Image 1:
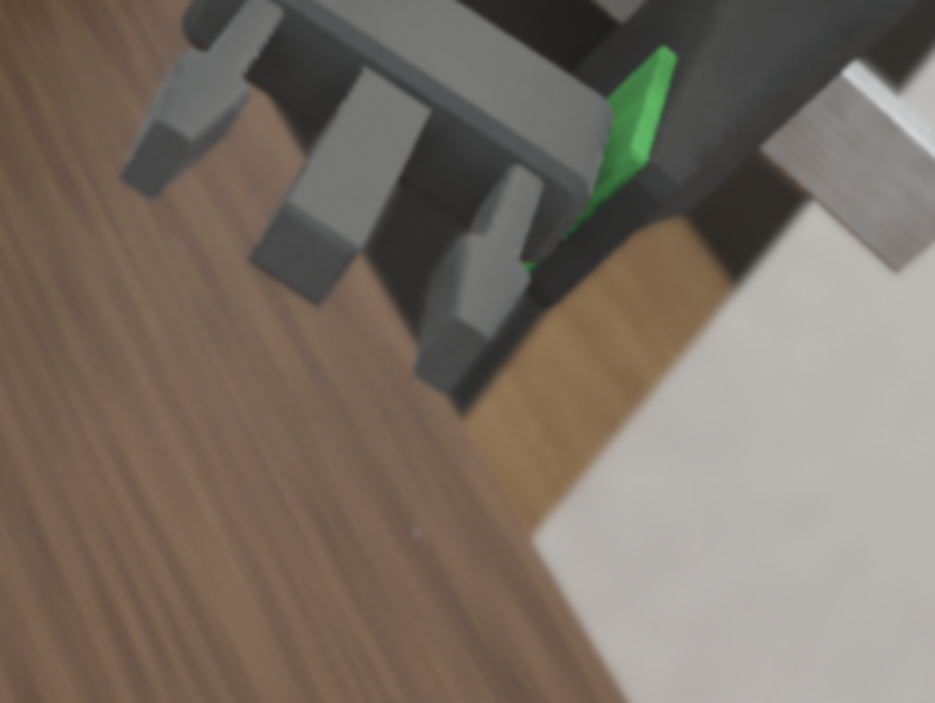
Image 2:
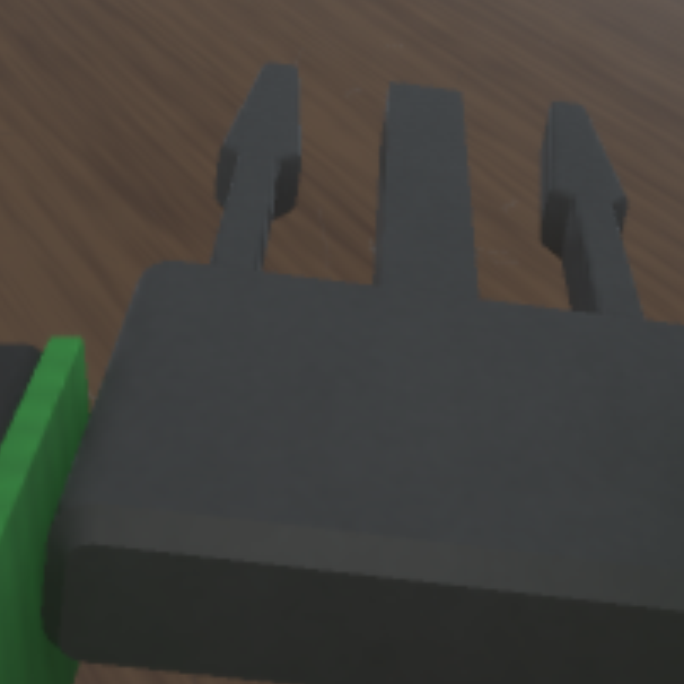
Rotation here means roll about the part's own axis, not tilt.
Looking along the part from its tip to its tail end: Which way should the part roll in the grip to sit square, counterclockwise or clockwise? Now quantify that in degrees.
Clockwise, 9°
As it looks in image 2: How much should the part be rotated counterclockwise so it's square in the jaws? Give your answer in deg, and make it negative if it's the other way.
9
